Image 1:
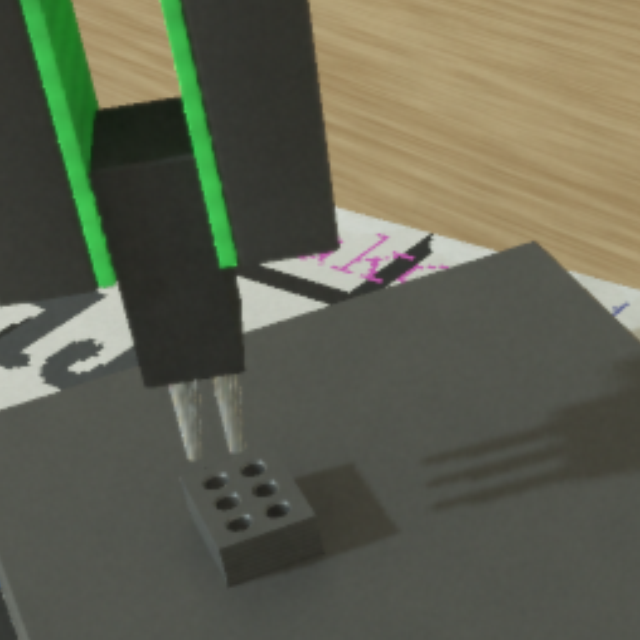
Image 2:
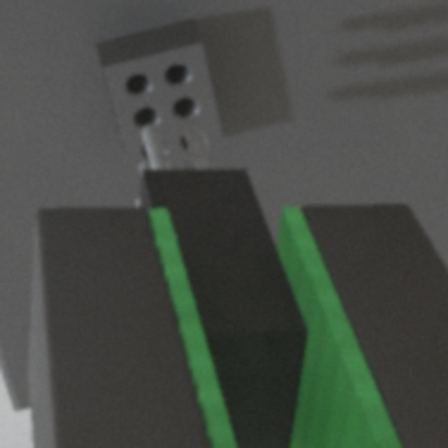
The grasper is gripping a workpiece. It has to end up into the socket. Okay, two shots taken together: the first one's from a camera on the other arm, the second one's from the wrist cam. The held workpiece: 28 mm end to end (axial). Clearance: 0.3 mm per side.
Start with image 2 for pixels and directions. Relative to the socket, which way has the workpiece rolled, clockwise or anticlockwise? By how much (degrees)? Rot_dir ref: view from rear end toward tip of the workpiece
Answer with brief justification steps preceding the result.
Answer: Across its tip, its midline runs from (141, 167) to (194, 166)
Matched to the socket, that would run from (142, 173) to (194, 160)
So it's rolled about 16° clockwise
Answer: Clockwise, 16°
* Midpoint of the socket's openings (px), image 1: (246, 495)
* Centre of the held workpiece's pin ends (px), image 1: (216, 429)
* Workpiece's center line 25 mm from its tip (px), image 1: (151, 165)
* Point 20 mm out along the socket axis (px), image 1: (199, 300)
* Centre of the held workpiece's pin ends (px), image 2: (168, 166)
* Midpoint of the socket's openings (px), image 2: (166, 113)
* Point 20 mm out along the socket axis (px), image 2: (211, 252)
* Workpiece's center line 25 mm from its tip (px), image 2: (230, 371)
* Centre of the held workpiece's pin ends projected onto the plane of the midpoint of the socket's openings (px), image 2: (153, 117)
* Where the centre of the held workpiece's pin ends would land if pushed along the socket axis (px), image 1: (233, 500)
